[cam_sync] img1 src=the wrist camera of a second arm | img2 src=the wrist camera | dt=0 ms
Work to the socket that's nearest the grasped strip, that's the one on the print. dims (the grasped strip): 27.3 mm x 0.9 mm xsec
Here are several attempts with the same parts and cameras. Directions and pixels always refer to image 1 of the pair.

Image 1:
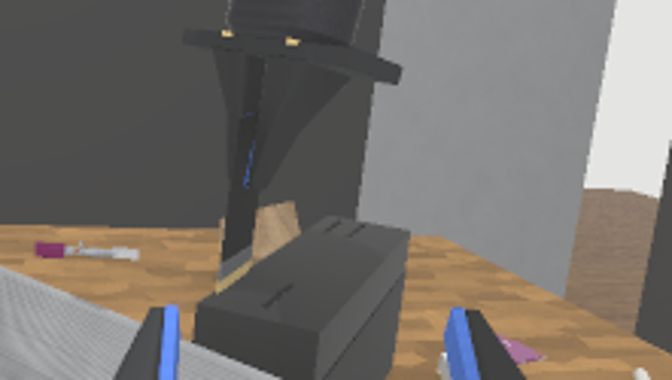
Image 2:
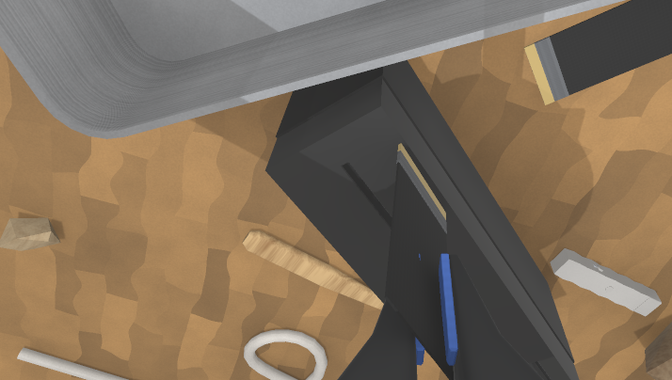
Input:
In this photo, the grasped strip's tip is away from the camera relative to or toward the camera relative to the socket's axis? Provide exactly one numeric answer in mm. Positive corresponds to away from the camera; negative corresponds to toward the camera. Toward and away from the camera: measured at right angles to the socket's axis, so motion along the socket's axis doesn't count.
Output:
7
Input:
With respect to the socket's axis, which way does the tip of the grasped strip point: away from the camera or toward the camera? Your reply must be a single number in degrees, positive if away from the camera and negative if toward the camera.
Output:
3

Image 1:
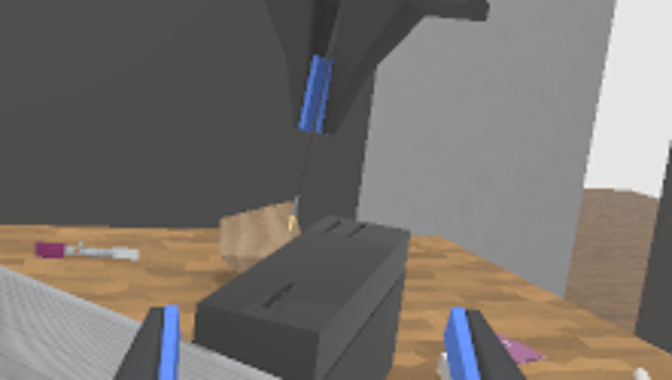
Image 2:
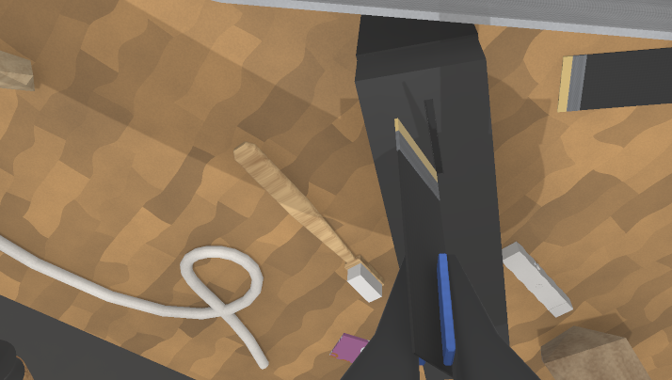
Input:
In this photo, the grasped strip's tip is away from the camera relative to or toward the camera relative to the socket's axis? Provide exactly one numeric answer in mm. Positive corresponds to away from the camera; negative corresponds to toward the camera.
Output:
-14
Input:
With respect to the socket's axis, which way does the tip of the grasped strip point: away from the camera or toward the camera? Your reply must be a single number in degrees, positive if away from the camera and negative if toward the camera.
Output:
-19

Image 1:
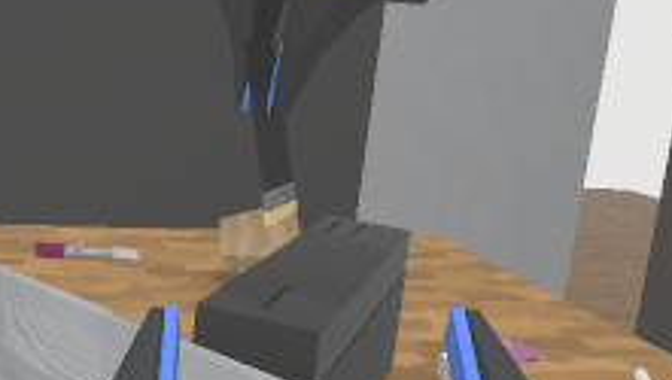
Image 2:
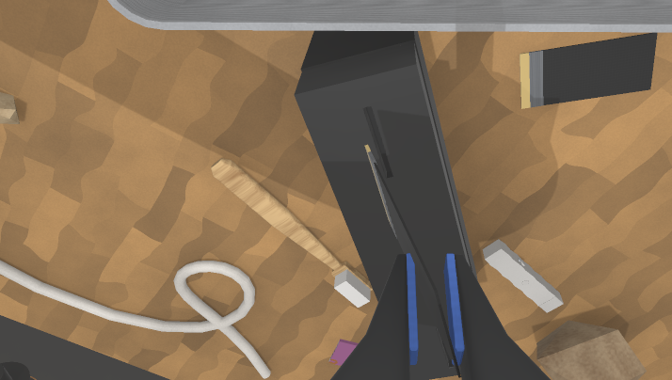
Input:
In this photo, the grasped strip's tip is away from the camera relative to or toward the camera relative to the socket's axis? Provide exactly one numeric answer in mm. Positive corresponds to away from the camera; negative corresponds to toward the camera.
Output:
-2
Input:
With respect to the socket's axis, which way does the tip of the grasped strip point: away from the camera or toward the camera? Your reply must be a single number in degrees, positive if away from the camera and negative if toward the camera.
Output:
-5

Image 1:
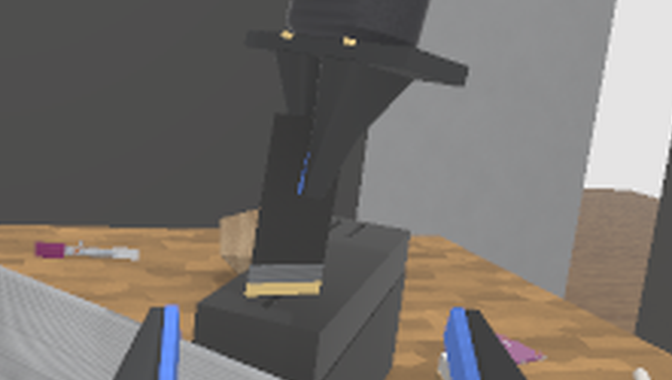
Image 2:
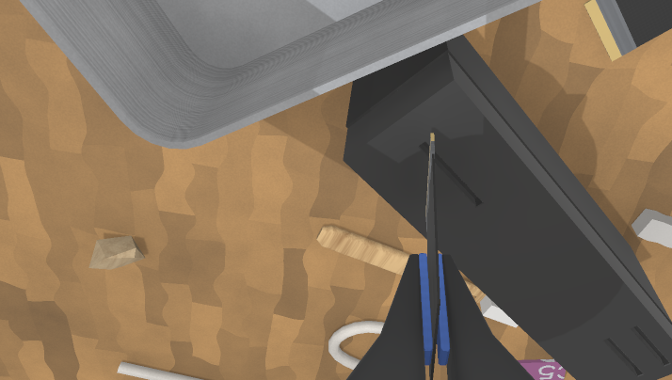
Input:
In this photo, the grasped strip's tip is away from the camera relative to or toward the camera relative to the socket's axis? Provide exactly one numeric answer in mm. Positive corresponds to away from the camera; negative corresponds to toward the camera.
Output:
-7
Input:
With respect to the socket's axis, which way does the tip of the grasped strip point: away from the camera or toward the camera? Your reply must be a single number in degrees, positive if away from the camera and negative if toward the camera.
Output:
1

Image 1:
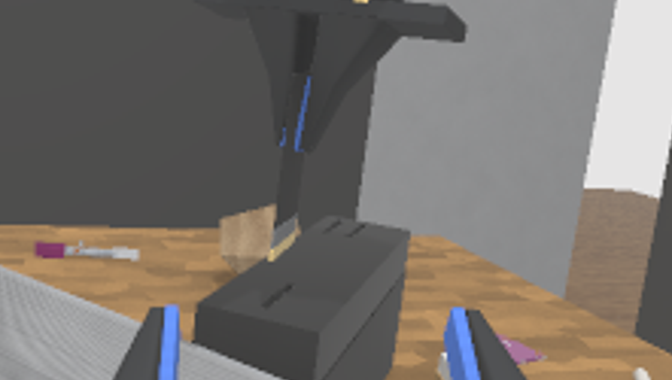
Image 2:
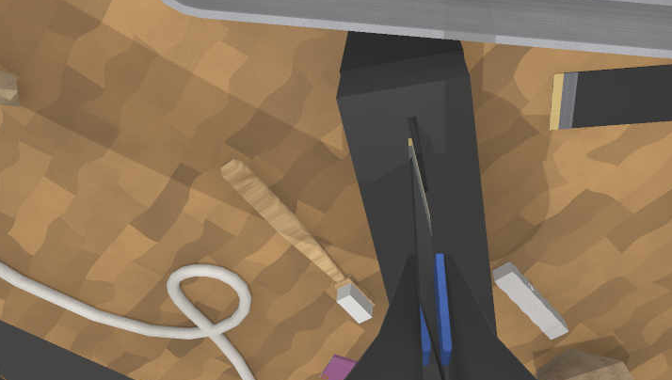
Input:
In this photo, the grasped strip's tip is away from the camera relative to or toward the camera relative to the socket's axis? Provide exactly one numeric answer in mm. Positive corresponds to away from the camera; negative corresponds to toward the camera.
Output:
-2
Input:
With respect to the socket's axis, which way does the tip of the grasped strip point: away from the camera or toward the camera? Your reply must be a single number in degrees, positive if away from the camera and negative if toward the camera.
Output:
0

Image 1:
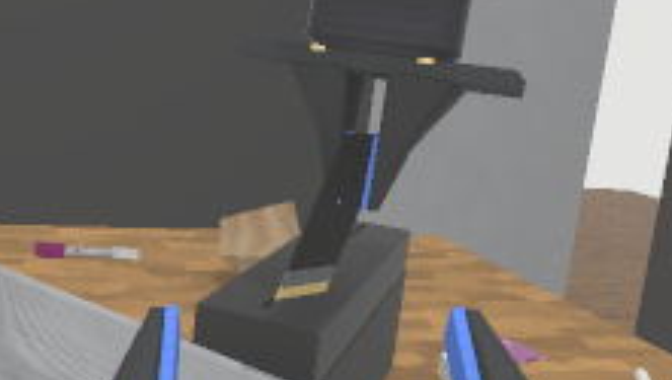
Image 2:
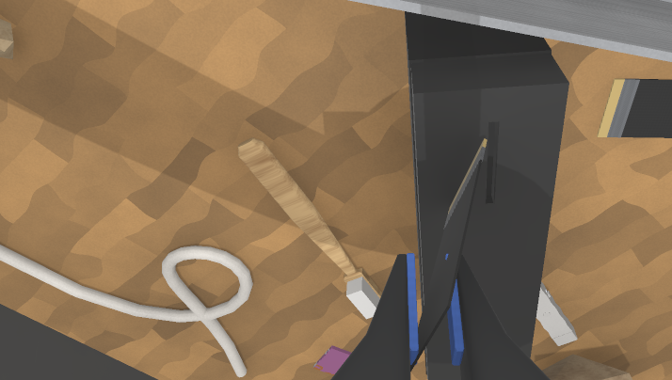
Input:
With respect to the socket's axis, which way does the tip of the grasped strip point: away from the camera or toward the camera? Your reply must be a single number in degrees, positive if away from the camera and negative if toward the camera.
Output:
5
